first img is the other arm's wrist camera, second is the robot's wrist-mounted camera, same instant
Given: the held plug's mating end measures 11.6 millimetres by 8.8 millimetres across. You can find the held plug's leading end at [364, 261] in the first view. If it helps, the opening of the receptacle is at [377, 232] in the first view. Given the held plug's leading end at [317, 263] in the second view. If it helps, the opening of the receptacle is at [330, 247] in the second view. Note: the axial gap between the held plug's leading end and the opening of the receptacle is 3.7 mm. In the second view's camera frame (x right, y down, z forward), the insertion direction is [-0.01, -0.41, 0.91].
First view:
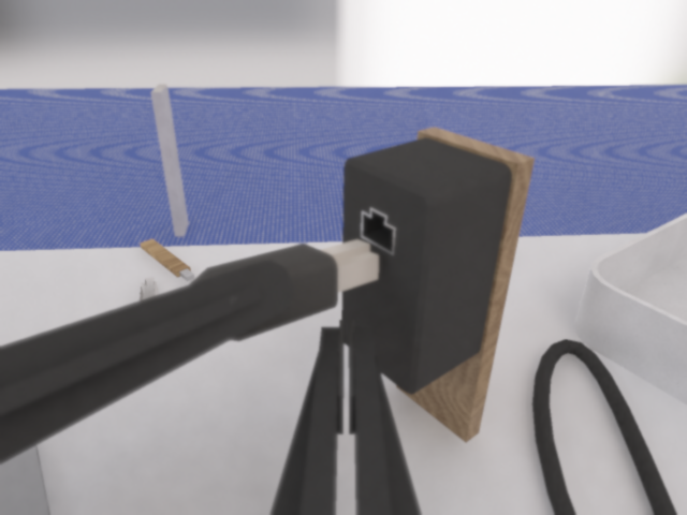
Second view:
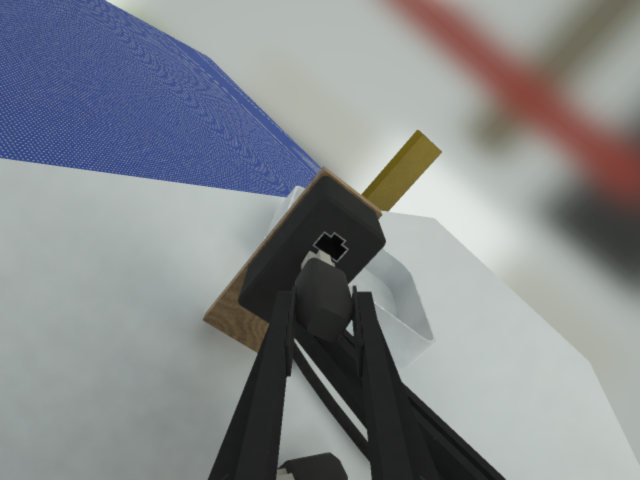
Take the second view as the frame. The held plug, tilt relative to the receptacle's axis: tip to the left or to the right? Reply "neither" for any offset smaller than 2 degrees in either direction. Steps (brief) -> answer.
Tip at [317, 263]
30 mm back along its center line: [323, 298]
If it were straight, that would be at [318, 303]
The difference has a component of 5.2 px to the right
At about 2.93 px/mm, that's 5.2 / 2.93 = 1.8 mm
Its back end leans asin(1.8 / 30) = 3° that way, so its tip points to the left
Answer: Left
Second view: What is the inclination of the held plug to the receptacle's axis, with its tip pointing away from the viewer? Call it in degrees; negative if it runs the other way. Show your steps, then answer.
Tip at [317, 263]
30 mm back along its center line: [323, 298]
If it were straight, that would be at [318, 303]
The difference has a component of 5.5 px toward the viewer
At about 2.5 px/mm, that's 5.5 / 2.5 = 2.2 mm
Its back end leans asin(2.2 / 30) = 4° that way, so its tip points away from the viewer
Answer: 4
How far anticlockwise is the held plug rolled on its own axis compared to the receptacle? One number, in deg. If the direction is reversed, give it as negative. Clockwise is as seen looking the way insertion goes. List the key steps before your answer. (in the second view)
Across its tip, its midline runs from [305, 257] to [330, 269]
Matched to the receptacle, that would run from [306, 255] to [328, 271]
So it's rolled about 8° anticlockwise
Answer: 8
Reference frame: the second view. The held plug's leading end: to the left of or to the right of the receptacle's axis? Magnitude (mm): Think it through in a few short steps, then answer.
Tip at [317, 263], receptacle at [330, 247]
Gap along the axis ≈ 3.7 mm
Pushed straight in, it lands at [317, 259]
Its miss has a component of 13.5 px to the left
Scale that way ≈ 2.43 px/mm
Offset = 13.5 / 2.43 = 5.6 mm
Answer: 5.6 mm left
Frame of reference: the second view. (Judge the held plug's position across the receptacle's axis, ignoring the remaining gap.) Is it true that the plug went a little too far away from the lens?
Yes
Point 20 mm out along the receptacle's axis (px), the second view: [332, 270]
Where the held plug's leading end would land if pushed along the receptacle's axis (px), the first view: [374, 256]
